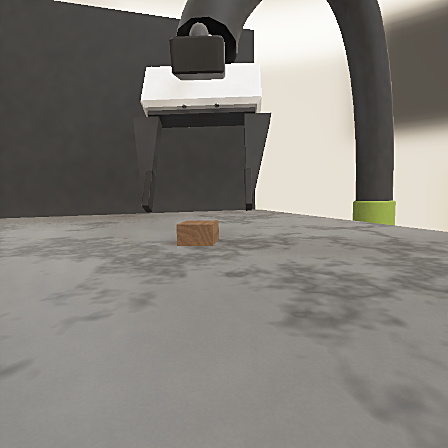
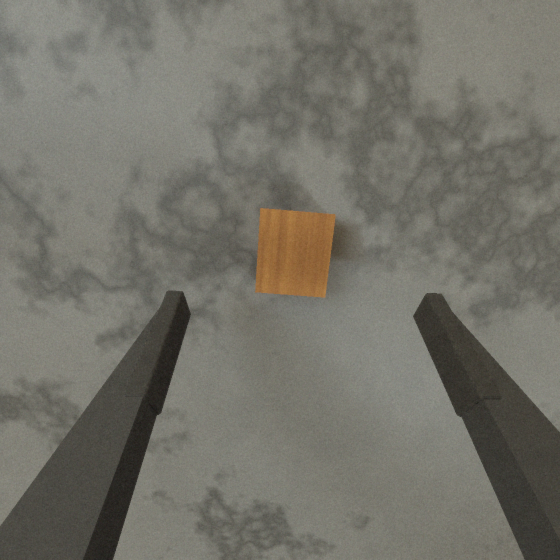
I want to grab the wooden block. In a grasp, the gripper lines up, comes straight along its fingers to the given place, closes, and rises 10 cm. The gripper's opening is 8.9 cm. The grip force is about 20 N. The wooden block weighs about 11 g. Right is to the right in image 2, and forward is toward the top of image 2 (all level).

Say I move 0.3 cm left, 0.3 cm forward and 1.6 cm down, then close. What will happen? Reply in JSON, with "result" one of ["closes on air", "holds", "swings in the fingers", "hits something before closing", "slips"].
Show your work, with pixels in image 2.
Open fingertips: (191, 285) and (392, 287)
Their height above the table: 1.3 cm
Way in: clear.
The fingers overlap it by 0.6 cm from their tips.
Width at the pads: 2.9 cm
Once gripped, the pads press on it head-on.
Weight: about 11 g
Center of mass: (292, 251)
The pads can hold that.
Answer: {"result": "holds"}

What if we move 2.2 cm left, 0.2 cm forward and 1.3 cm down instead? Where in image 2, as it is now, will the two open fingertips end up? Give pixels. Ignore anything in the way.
(146, 288) and (354, 290)

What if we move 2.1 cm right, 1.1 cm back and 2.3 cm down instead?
(249, 309) and (435, 310)

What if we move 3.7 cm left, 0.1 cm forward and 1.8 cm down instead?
(117, 287) and (316, 289)

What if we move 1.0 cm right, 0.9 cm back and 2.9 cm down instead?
(228, 301) and (407, 302)
